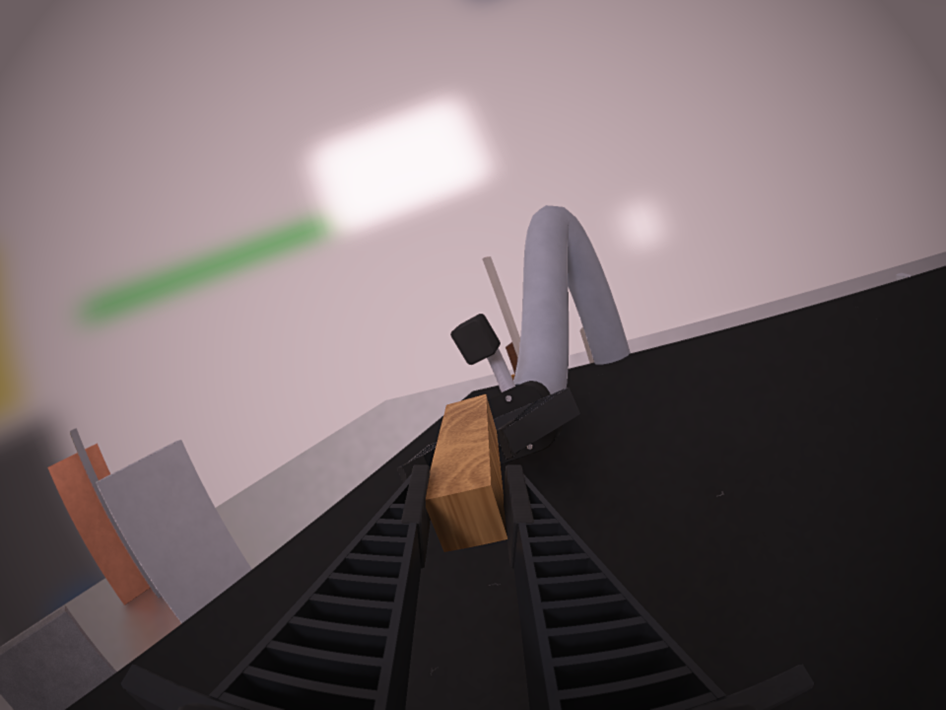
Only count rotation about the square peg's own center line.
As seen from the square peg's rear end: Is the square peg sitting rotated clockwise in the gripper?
no
